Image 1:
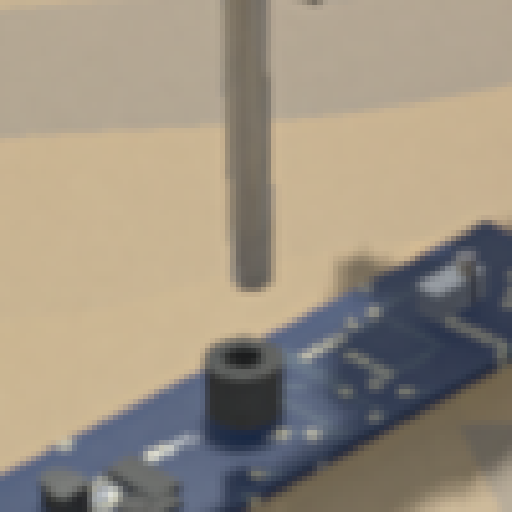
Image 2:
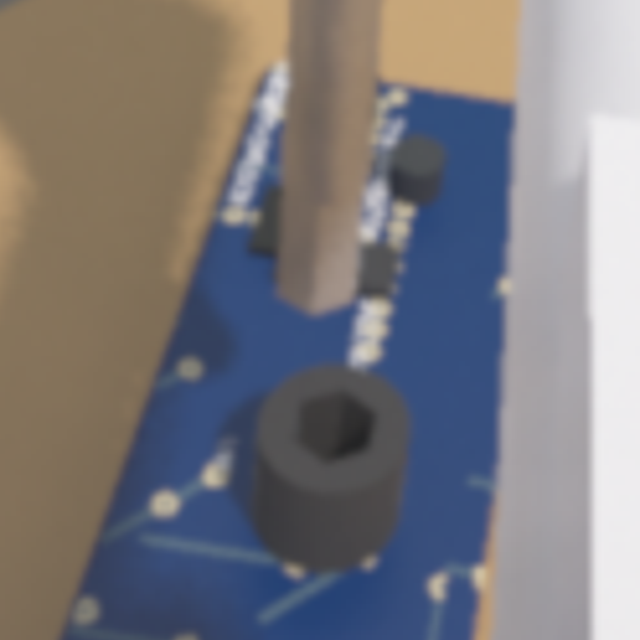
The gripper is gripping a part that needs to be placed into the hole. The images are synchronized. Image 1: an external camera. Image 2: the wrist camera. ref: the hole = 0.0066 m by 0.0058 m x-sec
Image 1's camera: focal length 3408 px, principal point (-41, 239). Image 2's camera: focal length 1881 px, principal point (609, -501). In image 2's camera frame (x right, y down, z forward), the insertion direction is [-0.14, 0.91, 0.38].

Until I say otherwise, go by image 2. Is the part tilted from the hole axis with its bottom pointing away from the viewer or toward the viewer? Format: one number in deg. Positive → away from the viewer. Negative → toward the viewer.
-1.7
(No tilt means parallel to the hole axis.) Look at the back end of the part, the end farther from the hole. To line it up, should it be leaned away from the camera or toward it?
Toward it
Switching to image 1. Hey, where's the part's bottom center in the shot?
(252, 282)
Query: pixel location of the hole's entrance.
(243, 357)
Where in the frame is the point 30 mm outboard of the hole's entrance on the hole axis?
(237, 169)
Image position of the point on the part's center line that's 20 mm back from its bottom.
(248, 158)
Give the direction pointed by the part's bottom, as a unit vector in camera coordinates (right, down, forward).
[0.07, 0.85, 0.53]
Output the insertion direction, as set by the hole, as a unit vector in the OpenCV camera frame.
[0.07, 0.87, 0.49]
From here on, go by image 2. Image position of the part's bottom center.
(317, 286)
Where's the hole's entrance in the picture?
(334, 425)
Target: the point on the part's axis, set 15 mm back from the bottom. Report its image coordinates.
(329, 116)
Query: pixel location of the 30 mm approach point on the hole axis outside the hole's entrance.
(370, 106)
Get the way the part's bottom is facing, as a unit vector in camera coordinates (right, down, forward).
[-0.11, 0.93, 0.36]
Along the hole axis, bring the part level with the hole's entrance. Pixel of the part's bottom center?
(303, 420)
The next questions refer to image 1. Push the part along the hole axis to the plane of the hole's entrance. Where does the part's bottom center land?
(254, 363)
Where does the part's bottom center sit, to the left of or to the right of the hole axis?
Right
